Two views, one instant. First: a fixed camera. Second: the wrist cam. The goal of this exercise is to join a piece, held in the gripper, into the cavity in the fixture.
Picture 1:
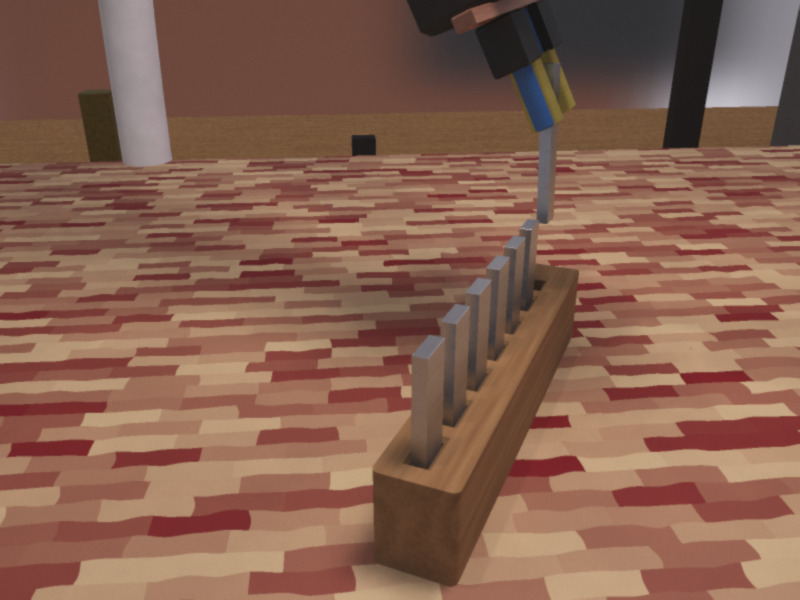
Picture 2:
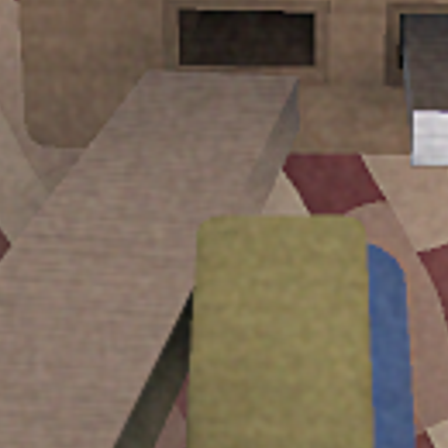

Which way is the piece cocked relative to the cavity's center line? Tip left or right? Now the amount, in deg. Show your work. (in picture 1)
Tip at (545, 220)
50 mm back along its center line: (549, 110)
If it were straight, that would be at (554, 112)
The difference has a component of 4.7 px left
At about 2.3 px/mm, that's 4.7 / 2.3 = 2.0 mm
Its rear end leans asin(2.0 / 50) = 2° that way, so its tip points right
So: right, 2°
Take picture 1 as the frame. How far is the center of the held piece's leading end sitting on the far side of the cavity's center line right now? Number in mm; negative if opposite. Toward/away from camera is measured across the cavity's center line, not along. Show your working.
Picture 1: tip at (545, 220), cavity at (536, 282)
Picture 2: tip at (223, 100), cavity at (245, 41)
Let g be the gap along the axis, d the offset away from picture 1's camera, and s the offset to the right in picture 1
s ≈ 1.6 mm
In picture 1 it looks 29.1 mm out along the axis: 0.92 g + 0.39 d = 29.1
In picture 2 it looks -0.4 mm across the axis (right is positive): -0.88 d - 0.48 s = -0.4
Solving: g = 31.8 mm, d = -0.4 mm
So: -0.4
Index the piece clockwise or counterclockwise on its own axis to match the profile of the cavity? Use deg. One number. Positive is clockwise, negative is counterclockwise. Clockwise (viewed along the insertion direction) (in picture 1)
+1
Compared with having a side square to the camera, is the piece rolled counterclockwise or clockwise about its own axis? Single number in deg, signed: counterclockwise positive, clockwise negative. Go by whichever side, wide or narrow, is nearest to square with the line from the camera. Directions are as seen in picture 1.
-11
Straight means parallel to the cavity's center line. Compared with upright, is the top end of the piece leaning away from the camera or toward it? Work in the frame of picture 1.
away
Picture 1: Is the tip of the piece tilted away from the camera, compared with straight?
No
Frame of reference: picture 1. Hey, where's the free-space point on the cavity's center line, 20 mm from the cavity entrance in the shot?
(539, 244)
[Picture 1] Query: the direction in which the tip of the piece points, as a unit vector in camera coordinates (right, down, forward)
[0.02, 0.95, 0.30]
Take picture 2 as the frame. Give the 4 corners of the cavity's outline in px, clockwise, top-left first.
(176, 12), (315, 14), (314, 71), (177, 68)
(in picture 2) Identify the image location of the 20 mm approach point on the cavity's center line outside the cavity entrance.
(232, 86)
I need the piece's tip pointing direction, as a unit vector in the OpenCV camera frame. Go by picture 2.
[0.15, -0.45, 0.88]
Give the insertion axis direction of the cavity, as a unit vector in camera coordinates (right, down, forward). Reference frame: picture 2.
[0.04, -0.39, 0.92]
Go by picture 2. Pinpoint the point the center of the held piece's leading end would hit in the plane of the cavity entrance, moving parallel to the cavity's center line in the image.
(246, 26)
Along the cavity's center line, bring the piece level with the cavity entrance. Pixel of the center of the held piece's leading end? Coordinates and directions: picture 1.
(539, 283)
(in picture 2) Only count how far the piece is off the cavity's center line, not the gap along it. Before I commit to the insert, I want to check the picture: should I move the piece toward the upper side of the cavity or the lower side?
Move it toward the lower side in the picture.
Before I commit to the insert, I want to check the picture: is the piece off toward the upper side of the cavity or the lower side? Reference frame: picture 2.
It's off toward the upper side in the picture.
